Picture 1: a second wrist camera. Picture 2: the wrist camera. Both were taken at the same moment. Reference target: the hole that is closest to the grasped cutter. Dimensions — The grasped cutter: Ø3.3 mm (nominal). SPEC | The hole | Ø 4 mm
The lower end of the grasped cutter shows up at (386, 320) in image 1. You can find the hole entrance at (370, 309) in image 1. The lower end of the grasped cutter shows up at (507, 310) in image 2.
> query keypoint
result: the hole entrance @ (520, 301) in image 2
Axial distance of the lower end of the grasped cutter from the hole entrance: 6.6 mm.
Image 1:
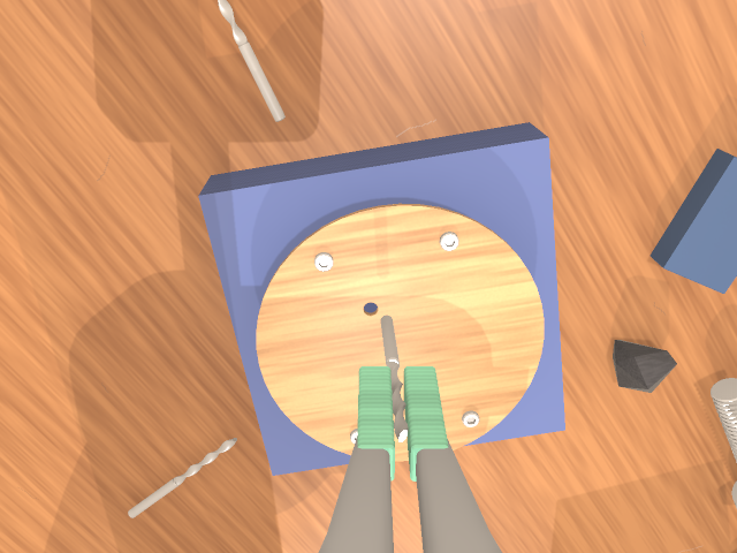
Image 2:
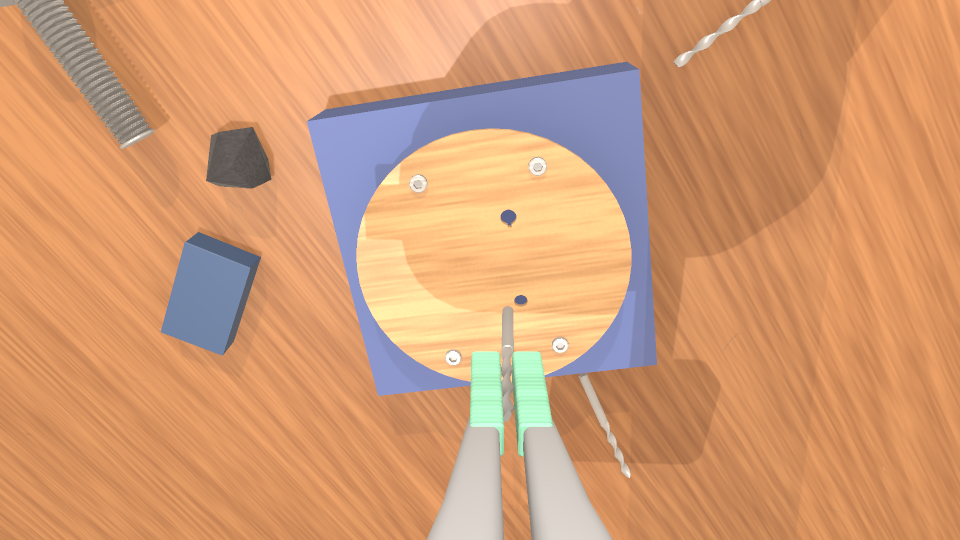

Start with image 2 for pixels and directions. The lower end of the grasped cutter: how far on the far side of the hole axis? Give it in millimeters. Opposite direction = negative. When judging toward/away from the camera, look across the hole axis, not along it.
0
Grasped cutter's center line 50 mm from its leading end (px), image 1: (402, 431)
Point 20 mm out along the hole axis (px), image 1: (374, 344)
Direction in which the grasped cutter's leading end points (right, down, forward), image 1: [-0.04, -0.40, 0.92]
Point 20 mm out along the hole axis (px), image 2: (522, 333)
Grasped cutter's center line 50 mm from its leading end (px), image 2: (507, 412)
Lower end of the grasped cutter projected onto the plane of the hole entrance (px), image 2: (507, 300)
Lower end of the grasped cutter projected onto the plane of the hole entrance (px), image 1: (384, 309)
